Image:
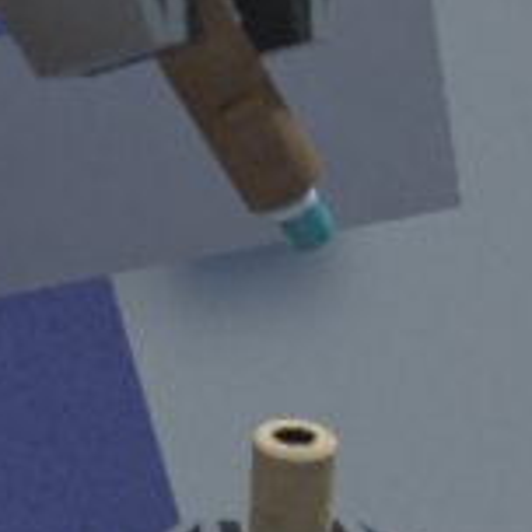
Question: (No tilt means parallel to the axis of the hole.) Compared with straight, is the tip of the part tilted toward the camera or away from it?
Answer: The tip is tilted 19° away from the camera.

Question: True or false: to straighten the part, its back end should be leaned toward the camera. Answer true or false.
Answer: false

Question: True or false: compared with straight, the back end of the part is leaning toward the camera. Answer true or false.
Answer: true

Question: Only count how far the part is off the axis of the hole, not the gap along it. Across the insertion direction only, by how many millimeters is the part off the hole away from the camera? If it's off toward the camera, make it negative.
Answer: -3 mm

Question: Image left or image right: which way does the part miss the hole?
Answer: Image right

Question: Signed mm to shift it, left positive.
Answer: 1 mm

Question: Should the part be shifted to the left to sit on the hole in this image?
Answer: Yes

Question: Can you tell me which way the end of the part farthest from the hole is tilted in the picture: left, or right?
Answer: Left

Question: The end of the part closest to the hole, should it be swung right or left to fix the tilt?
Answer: It should be swung left.
